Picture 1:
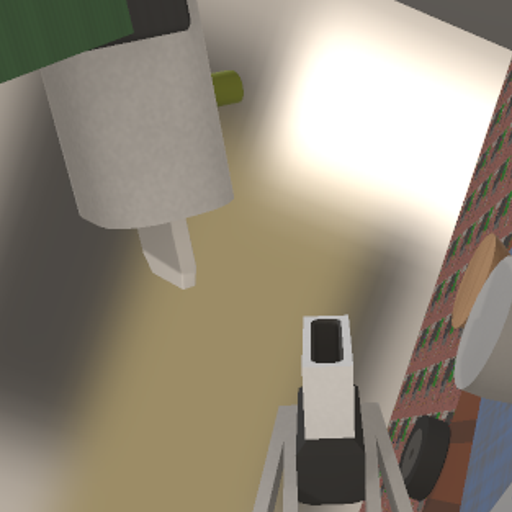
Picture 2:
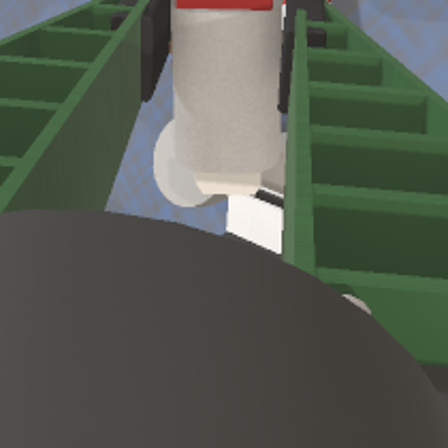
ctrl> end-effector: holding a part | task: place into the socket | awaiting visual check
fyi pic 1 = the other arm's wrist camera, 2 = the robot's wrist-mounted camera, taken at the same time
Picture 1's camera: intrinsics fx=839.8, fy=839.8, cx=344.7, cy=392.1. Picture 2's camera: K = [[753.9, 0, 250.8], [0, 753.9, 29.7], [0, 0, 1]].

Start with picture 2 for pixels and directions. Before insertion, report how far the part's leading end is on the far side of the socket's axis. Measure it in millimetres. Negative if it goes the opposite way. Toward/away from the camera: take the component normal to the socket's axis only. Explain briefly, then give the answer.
Picture 2: tip at (228, 192), socket at (268, 197)
Picture 1: tip at (173, 278), socket at (326, 339)
Let g be the gap along the axis, d the offset away from picture 2's camera, and s the offset to the right in picture 2
s ≈ -9.7 mm
In picture 2 it looks 0.3 mm out along the axis: 0.88 g + 0.48 d + 0.01 s = 0.3
In picture 1 it looks -21.8 mm across the axis (right is positive): 0.84 d + 0.54 s = -21.8
Solving: g = 11.2 mm, d = -19.7 mm
So: -19.7
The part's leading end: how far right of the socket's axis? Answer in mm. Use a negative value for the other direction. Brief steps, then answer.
Tip at (228, 192), socket at (268, 197)
Gap along the axis ≈ 11.3 mm
Pushed straight in, it lands at (225, 236)
Its miss has a component of 40.0 px left
Scale that way ≈ 4.12 px/mm
Offset = 40.0 / 4.12 = 9.7 mm
So: -9.7
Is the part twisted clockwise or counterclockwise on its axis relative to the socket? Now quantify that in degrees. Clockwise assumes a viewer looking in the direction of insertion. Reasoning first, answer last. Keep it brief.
Across its tip, its midline runs from (202, 191) to (254, 193)
Matched to the socket, that would run from (208, 184) to (250, 200)
So it's rolled about 31° counterclockwise
So: 31° counterclockwise
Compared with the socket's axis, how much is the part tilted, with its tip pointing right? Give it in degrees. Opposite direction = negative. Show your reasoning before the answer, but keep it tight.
Tip at (228, 192)
30 mm back along its center line: (227, 71)
If it were straight, that would be at (237, 67)
The difference has a component of 9.0 px left
At about 4.68 px/mm, that's 9.0 / 4.68 = 1.9 mm
Its rear end leans asin(1.9 / 30) = 4° that way, so its tip points right
So: 4
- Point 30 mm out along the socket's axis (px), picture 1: (319, 138)
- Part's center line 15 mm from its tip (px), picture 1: (149, 174)
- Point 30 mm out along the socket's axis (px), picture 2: (278, 87)
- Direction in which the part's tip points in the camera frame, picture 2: [0.00, 0.93, 0.36]
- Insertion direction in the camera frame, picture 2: [-0.07, 0.96, 0.28]
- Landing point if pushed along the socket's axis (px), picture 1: (181, 350)
